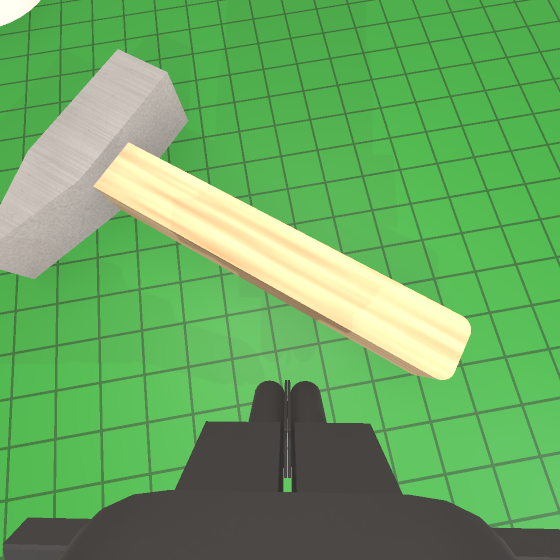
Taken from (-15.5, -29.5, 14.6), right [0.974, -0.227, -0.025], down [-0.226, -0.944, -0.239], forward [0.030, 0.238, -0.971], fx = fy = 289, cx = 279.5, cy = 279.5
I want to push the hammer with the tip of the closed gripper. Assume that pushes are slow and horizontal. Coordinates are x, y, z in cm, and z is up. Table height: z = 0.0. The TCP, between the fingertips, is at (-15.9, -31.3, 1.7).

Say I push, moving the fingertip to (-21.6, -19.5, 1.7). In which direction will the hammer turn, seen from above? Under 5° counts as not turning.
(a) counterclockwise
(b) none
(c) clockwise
a

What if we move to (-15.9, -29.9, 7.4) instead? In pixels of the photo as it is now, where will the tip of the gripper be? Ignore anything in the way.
(273, 373)

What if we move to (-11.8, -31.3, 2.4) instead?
(388, 376)
